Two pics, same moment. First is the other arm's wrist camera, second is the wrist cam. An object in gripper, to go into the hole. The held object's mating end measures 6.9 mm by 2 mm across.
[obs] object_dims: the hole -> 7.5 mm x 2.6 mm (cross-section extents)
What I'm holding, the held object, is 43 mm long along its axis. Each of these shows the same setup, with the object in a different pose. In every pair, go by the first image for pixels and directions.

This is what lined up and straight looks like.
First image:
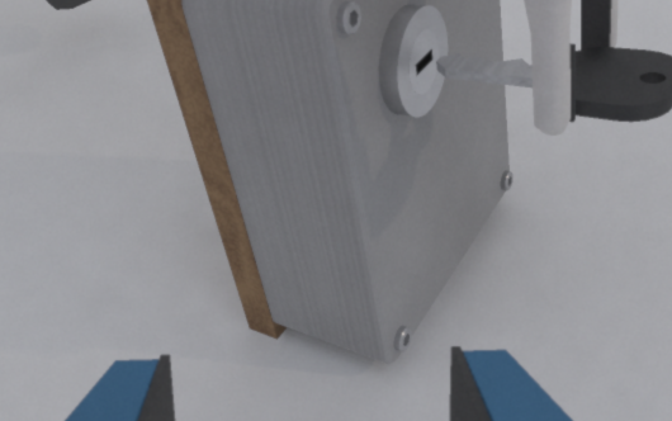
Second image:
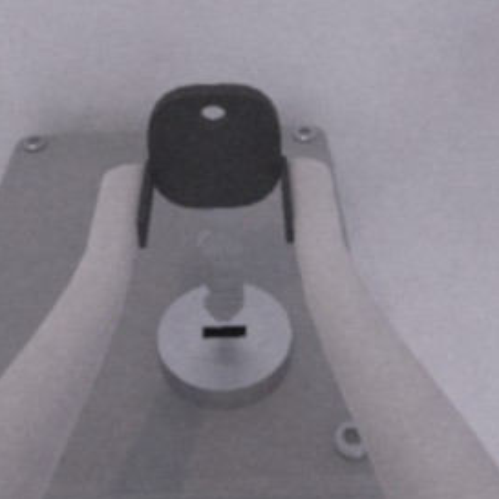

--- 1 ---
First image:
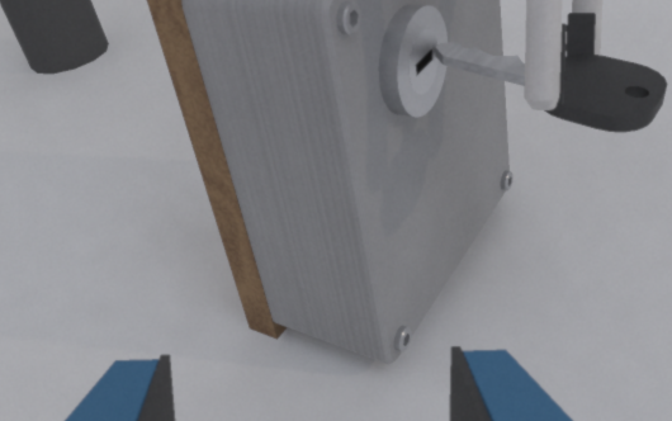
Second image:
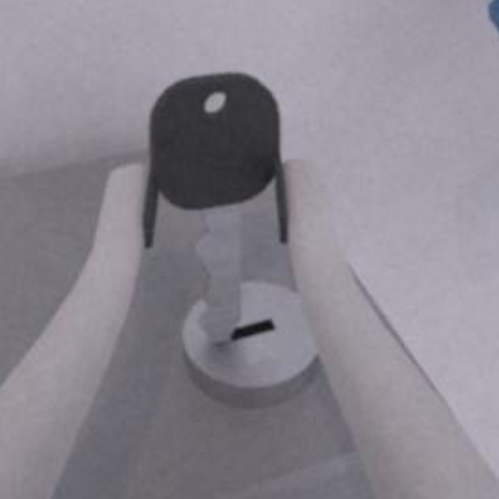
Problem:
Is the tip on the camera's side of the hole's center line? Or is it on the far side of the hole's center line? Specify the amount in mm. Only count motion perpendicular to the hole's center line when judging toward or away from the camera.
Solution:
4.9 mm to the far side

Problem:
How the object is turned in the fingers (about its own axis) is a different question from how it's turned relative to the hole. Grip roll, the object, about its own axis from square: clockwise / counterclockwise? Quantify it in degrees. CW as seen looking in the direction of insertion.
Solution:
17.8 degrees counterclockwise

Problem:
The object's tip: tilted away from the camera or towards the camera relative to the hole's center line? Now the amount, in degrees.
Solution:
0.4 degrees towards

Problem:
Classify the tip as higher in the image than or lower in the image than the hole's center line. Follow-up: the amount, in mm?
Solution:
2.7 mm higher

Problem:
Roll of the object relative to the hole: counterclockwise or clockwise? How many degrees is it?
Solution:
0.6 degrees clockwise
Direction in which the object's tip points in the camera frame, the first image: [-0.80, -0.29, 0.53]
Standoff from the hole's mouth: 0.3 mm
